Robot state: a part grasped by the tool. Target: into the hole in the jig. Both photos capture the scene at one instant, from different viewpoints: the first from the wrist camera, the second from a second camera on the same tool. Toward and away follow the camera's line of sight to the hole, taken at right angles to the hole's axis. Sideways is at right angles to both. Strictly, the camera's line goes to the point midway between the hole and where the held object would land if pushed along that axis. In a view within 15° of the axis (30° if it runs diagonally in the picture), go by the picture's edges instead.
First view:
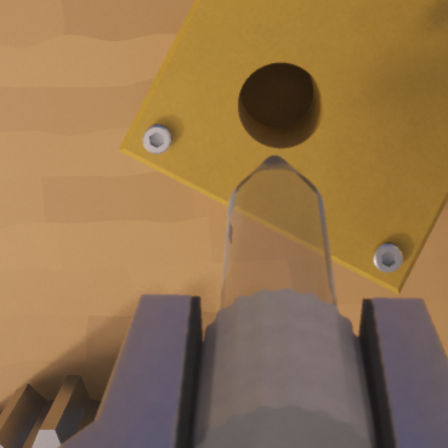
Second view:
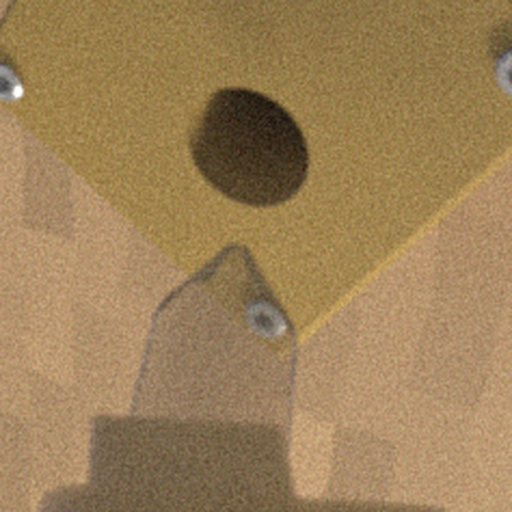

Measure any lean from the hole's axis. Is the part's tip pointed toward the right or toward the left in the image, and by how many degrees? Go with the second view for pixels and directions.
Toward the left, 17°
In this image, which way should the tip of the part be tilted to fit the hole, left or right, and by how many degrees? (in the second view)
Right, 17 degrees
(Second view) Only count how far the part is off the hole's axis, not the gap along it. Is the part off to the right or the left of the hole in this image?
The right
